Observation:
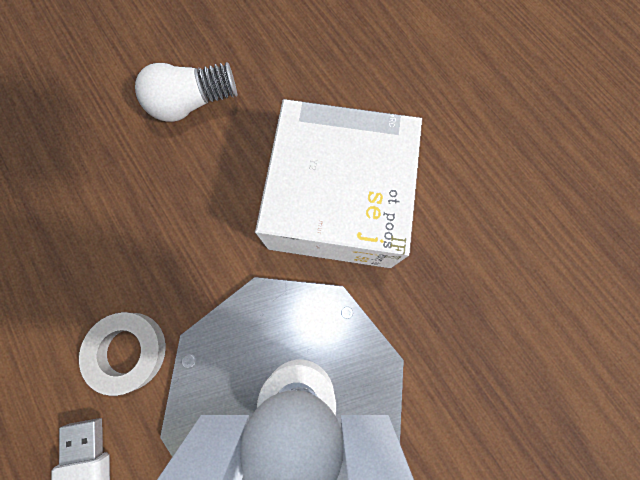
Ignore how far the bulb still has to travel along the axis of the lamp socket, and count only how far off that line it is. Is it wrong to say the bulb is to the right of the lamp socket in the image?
No

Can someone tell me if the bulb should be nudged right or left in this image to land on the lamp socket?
It should be nudged left.

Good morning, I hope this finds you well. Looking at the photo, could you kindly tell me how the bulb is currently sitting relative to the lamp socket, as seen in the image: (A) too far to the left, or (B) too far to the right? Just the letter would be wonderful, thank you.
B
